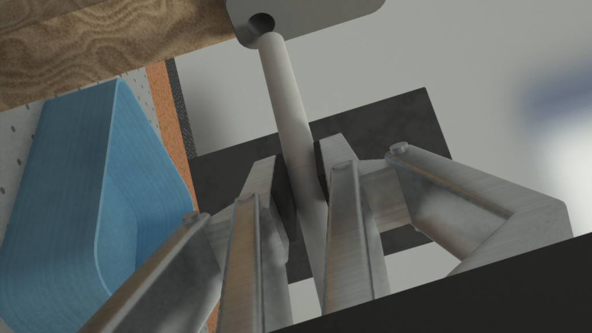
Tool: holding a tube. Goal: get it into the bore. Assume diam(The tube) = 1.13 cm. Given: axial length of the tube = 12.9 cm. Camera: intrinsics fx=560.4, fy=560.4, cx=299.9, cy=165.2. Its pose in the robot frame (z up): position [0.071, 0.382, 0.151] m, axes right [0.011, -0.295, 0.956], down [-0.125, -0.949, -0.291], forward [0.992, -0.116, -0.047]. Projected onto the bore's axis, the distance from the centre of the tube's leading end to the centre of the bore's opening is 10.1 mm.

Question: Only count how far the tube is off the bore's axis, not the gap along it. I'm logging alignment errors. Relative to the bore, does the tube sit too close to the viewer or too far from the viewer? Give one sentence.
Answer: It sits too far from the viewer.
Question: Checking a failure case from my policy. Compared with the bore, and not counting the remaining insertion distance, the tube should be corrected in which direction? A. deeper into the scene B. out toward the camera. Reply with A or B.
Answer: B
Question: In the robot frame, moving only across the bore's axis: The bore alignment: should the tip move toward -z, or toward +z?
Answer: -z
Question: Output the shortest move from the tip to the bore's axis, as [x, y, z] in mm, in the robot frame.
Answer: [-1.9, 2.0, -1.8]
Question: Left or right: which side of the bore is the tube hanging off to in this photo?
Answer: right
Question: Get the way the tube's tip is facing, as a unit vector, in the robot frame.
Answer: [0.72, 0.69, 0.00]
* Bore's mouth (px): x=260, y=25
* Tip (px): x=270, y=43
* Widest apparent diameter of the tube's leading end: 27 px
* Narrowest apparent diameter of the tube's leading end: 22 px
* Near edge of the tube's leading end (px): x=267, y=32
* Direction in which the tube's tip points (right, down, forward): [-0.20, -0.75, 0.63]
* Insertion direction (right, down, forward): [-0.20, -0.75, 0.63]
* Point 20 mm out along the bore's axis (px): x=268, y=54
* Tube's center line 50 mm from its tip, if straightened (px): x=293, y=127
